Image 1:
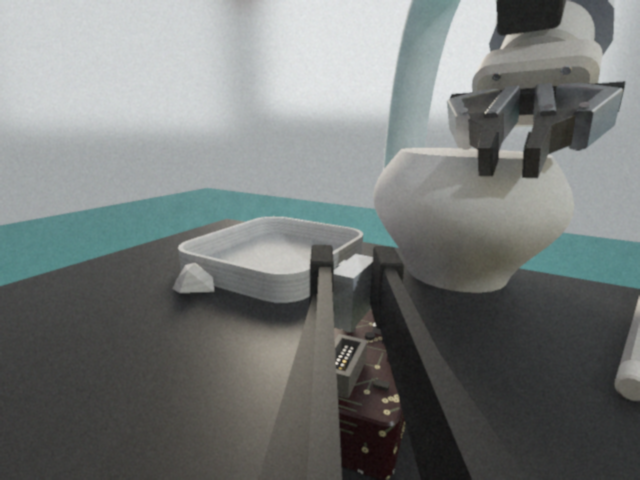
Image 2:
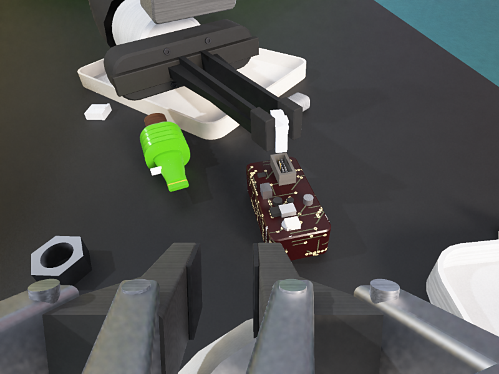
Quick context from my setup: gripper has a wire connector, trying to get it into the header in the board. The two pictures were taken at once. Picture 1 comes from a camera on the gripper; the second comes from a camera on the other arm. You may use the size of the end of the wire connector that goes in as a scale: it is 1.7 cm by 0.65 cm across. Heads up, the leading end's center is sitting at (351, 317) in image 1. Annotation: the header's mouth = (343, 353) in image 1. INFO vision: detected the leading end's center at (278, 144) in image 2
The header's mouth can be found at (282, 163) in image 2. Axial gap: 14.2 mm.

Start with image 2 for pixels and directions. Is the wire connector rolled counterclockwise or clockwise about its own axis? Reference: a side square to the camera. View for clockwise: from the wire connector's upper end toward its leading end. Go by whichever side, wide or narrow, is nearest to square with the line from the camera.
counterclockwise
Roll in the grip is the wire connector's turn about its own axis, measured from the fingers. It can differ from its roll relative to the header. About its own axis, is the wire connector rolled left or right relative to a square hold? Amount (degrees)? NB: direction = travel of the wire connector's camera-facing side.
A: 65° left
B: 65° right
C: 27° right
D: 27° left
D
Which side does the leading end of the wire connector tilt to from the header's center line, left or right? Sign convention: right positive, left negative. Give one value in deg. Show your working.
Leading end at (278, 144)
10 mm back along its center line: (278, 129)
If it were straight, that would be at (278, 129)
The difference has a component of 0.0 px right
At about 1.77 px/mm, that's 0.0 / 1.77 = 0.0 mm
Its upper end leans asin(0.0 / 10) = 0° that way
Answer: 0
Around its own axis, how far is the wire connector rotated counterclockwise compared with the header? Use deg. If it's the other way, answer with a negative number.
-6
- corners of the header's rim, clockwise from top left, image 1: (341, 337), (361, 341), (345, 371), (323, 365)
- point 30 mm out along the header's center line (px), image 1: (347, 267)
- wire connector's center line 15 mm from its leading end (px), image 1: (354, 272)
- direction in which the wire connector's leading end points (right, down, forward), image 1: [-0.02, 0.96, 0.29]
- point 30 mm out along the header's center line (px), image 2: (284, 121)
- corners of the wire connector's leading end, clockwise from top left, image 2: (270, 136), (281, 135), (287, 152), (275, 153)
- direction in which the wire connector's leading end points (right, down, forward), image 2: [0.04, 0.74, 0.67]
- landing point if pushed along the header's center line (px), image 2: (278, 163)
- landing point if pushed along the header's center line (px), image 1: (349, 357)
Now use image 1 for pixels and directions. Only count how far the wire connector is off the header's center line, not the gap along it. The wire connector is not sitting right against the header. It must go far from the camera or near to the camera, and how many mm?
Far from the camera, by 1.8 mm.
